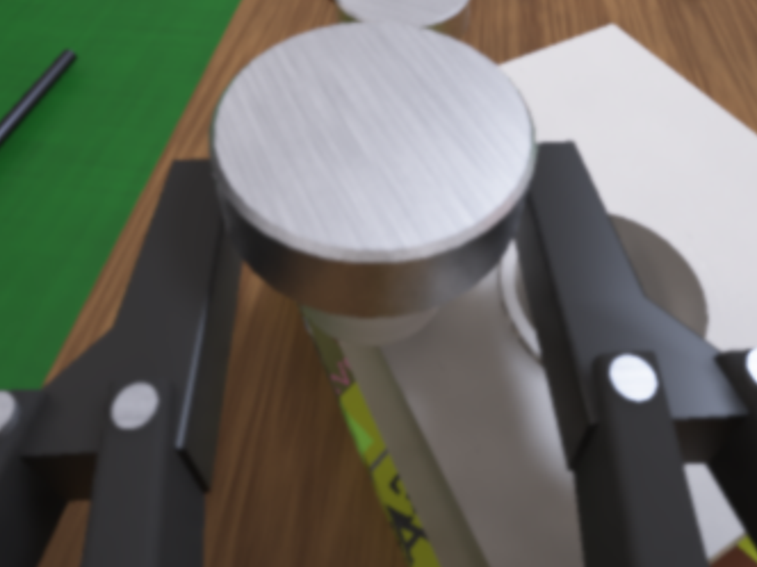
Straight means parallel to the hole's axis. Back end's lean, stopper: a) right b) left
a
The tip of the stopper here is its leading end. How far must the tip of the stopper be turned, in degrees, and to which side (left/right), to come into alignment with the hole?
3 degrees, right
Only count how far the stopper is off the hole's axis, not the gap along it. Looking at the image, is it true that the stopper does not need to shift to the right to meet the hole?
No
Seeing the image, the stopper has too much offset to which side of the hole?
The left
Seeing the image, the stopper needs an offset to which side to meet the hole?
The right
